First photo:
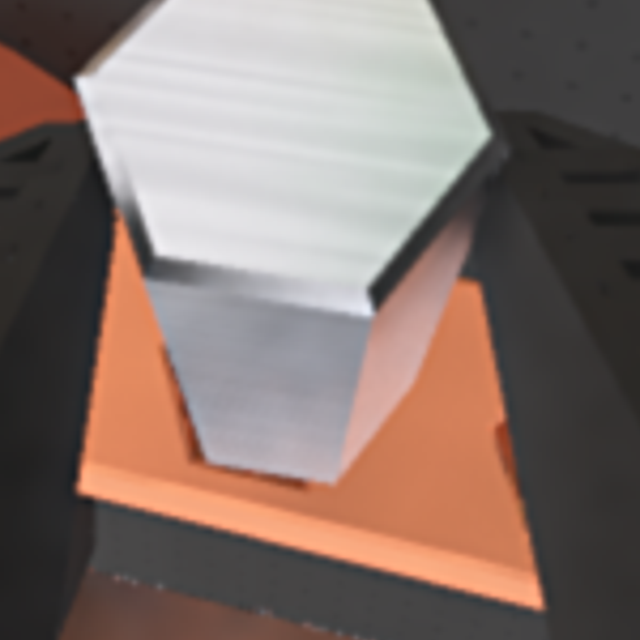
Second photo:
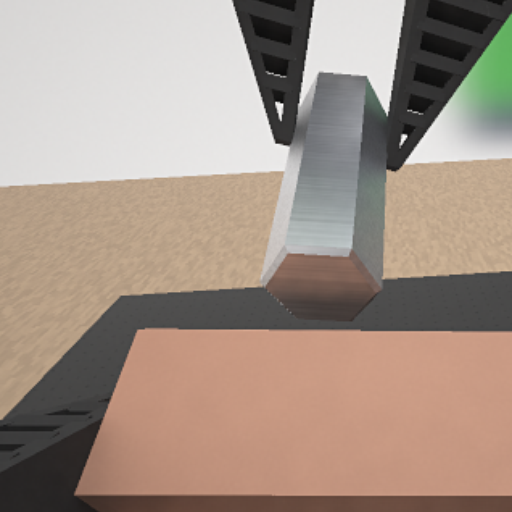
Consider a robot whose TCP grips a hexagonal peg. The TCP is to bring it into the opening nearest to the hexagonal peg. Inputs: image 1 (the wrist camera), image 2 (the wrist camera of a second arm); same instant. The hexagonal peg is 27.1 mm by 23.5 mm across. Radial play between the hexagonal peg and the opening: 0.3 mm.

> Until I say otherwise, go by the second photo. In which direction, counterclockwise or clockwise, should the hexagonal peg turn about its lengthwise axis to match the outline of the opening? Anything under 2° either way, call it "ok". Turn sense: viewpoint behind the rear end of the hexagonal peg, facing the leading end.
clockwise
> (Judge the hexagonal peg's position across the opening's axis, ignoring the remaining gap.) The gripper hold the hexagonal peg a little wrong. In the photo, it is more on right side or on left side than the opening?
Right side
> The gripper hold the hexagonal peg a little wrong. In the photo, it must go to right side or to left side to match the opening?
Left side
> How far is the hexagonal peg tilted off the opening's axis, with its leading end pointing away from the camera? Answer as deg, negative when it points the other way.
0
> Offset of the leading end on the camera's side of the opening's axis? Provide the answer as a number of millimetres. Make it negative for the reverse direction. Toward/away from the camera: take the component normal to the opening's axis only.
3
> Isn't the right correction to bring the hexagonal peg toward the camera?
No
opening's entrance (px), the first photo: (273, 373)
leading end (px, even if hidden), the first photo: (289, 364)
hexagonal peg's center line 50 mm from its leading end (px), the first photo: (290, 222)
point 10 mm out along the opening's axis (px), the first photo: (272, 355)
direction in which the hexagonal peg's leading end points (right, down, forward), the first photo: [-0.01, 0.43, 0.90]
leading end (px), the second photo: (320, 290)
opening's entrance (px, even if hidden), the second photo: (298, 377)
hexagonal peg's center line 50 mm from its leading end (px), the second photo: (338, 156)
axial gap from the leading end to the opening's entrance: 21 mm
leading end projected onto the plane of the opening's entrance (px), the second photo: (310, 369)
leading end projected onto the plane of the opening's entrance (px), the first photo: (289, 401)
